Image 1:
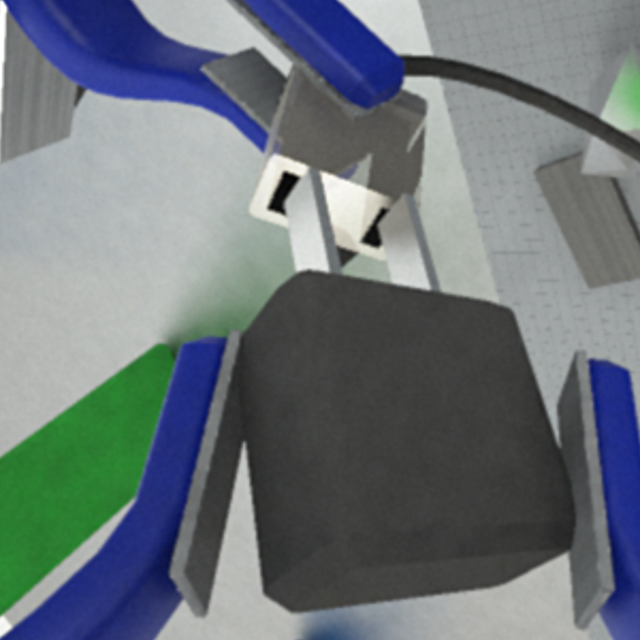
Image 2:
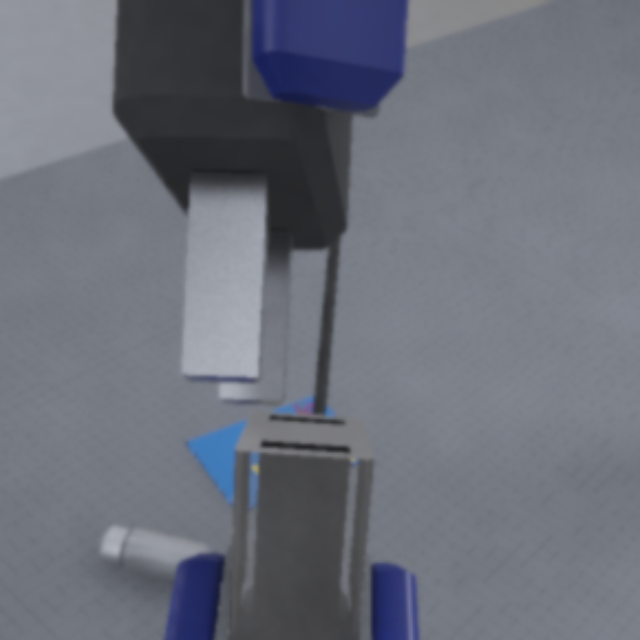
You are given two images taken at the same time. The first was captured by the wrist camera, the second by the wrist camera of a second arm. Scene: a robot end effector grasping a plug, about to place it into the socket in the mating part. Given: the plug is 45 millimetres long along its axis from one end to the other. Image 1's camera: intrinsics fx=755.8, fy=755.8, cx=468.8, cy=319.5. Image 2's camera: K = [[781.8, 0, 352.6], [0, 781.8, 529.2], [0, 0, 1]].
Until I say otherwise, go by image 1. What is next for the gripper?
Swing the plug's rear end 17 deg left and 3 deg toward the camera, pivoting on its tip. Twist it 8 deg counterclockwise, as seen from its rear end. Move the plug 1.7 mm left and 6.2 mm away from the camera. Then push it straight in.
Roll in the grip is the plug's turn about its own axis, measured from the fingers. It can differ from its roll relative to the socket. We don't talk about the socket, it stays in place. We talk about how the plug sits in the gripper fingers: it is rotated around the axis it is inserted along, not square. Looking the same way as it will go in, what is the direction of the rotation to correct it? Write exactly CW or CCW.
CCW
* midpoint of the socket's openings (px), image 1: [333, 211]
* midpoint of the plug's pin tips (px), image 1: [350, 196]
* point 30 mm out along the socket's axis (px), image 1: [298, 417]
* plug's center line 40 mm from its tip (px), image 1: [425, 521]
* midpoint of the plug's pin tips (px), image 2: [238, 394]
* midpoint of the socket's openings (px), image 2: [306, 432]
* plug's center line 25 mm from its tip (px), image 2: [251, 116]
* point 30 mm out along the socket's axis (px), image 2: [329, 64]
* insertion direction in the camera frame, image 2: [-0.08, 0.95, 0.31]
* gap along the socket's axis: 3.0 mm
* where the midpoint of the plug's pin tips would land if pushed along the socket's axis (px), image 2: [237, 427]
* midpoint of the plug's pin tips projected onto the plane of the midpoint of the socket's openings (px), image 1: [353, 179]
